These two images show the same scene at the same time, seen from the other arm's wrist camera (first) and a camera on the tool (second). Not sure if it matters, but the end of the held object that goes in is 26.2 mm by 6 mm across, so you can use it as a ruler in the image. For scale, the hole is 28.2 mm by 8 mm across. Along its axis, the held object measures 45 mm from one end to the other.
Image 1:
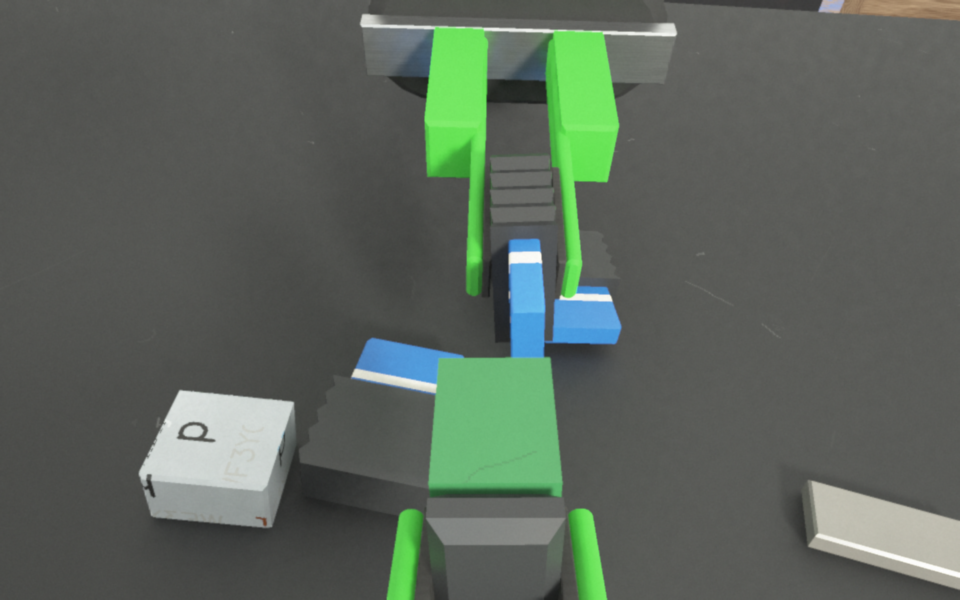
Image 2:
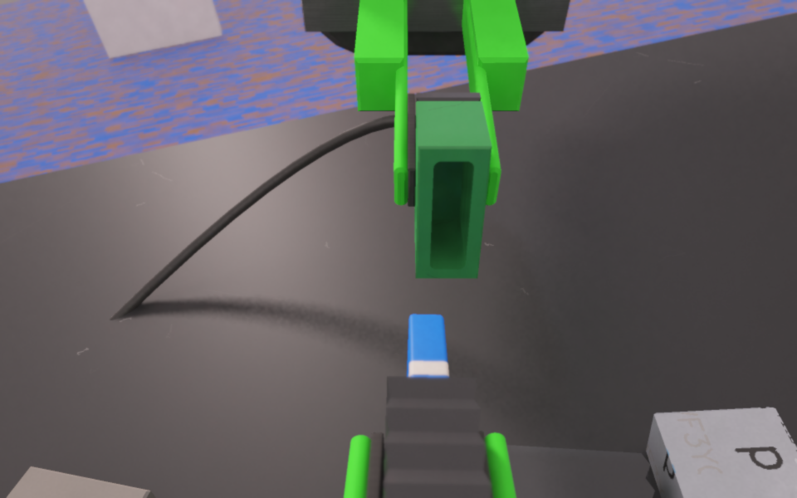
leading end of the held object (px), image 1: (527, 359)
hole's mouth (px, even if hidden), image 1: (495, 444)
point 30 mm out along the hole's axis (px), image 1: (493, 311)
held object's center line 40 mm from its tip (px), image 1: (520, 223)
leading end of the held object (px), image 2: (423, 367)
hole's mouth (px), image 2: (450, 219)
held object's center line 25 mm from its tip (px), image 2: (427, 486)
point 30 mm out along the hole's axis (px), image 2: (460, 323)
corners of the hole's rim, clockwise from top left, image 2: (433, 161), (474, 161), (465, 269), (429, 269)
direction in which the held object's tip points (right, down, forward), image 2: [0.01, -0.54, 0.84]
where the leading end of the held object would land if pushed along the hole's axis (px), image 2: (419, 260)
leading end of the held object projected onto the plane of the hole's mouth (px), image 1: (536, 494)

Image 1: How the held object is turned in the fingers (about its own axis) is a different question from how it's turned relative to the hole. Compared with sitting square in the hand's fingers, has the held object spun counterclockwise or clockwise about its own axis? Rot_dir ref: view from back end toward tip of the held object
clockwise

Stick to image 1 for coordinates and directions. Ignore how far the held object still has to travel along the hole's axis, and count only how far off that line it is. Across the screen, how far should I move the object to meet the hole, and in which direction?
5.8 mm to the left

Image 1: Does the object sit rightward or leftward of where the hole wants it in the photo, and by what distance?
Rightward, 5.8 mm

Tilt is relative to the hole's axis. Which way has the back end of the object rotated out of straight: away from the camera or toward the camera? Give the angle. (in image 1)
Toward the camera, 7°

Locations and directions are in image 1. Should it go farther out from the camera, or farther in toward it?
Farther in toward the camera, 11.8 mm.

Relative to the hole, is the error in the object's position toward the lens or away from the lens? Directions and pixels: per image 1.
Away from the lens

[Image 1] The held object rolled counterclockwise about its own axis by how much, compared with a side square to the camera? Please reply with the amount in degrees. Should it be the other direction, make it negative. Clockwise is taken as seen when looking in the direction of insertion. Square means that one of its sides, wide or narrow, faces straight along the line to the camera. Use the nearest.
2

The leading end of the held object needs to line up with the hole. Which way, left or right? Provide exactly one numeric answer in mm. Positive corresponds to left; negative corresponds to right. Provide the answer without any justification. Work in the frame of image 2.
-7.2
